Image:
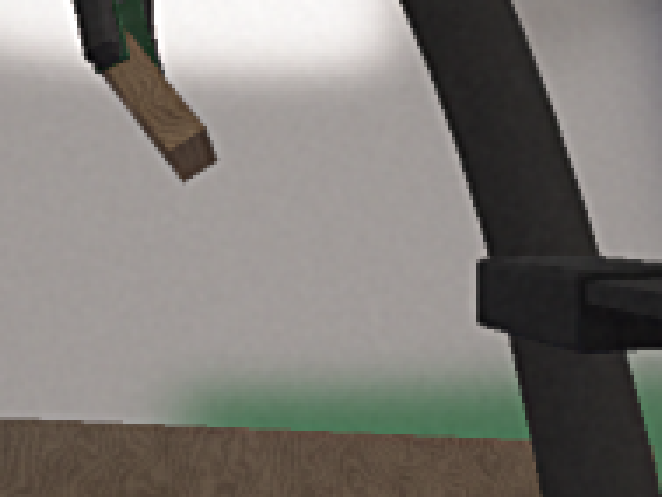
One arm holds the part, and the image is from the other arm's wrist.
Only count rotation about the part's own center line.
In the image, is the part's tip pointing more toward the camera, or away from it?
toward
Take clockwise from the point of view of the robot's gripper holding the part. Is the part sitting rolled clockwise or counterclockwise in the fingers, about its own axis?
counterclockwise
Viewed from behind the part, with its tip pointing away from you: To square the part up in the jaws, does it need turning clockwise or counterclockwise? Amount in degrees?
16° clockwise
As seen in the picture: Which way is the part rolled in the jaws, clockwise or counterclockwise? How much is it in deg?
16° clockwise
